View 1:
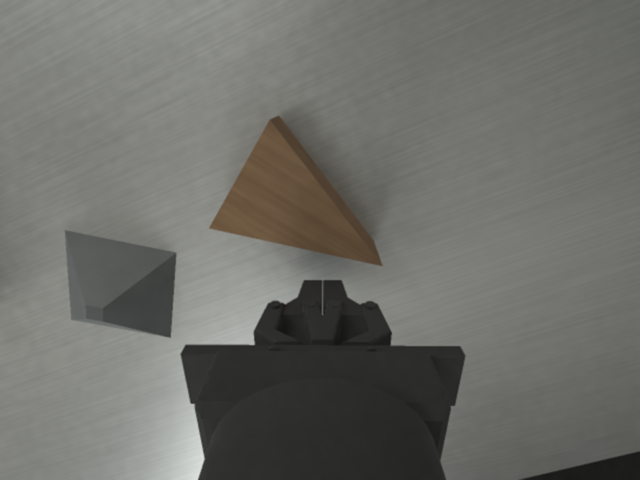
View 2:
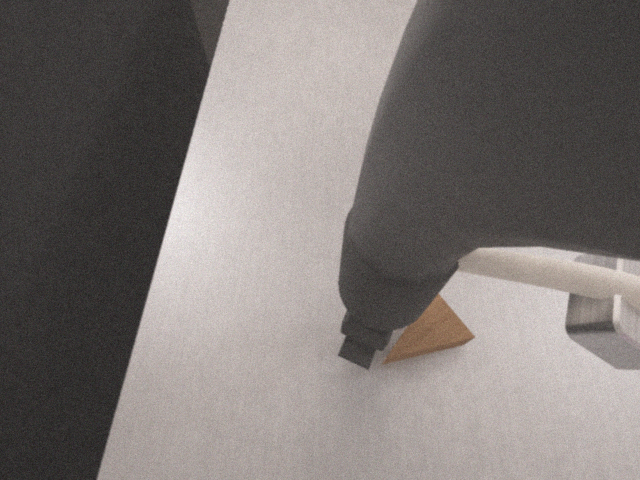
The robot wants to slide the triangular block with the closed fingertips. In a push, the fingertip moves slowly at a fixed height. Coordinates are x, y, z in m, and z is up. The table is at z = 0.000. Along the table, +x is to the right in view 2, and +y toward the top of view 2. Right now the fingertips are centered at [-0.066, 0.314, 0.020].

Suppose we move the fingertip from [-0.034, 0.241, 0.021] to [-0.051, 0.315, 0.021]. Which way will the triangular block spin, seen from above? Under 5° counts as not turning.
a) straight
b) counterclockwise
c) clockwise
c
